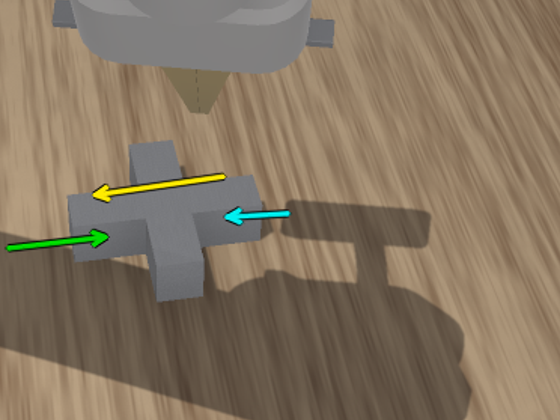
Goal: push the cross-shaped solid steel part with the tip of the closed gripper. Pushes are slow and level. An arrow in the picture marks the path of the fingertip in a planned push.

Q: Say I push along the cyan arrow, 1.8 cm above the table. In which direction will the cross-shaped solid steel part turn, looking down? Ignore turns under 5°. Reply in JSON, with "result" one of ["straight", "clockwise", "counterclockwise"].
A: {"result": "straight"}
